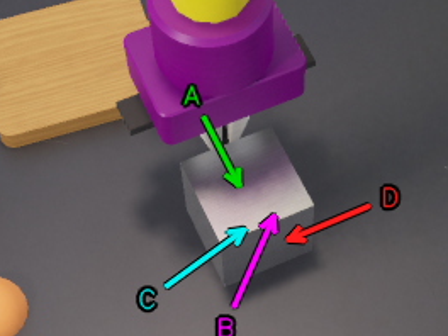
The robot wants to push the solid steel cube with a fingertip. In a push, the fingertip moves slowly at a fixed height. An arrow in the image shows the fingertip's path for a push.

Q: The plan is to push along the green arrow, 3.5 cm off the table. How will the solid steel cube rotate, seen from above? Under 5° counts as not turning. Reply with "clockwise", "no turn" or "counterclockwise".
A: no turn
